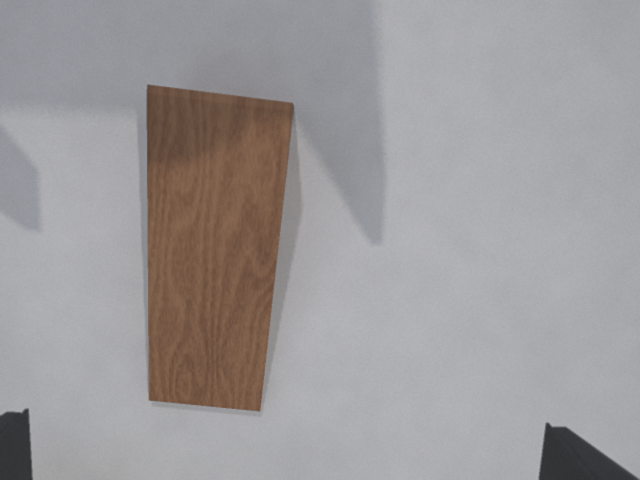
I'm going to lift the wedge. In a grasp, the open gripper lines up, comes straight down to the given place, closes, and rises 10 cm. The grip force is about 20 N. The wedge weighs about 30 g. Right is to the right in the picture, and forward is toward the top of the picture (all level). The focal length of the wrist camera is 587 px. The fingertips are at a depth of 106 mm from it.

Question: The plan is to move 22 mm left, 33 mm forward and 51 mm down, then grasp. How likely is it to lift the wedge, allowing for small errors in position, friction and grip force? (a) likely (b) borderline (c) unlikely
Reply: b

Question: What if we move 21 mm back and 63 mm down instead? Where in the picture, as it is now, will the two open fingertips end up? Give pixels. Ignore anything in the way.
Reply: [136, 400] and [450, 409]

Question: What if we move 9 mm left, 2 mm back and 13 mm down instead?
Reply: [17, 428] and [471, 439]

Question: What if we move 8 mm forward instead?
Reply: [27, 412] and [542, 426]

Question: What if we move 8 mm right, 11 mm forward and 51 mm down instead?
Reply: [147, 306] and [496, 318]
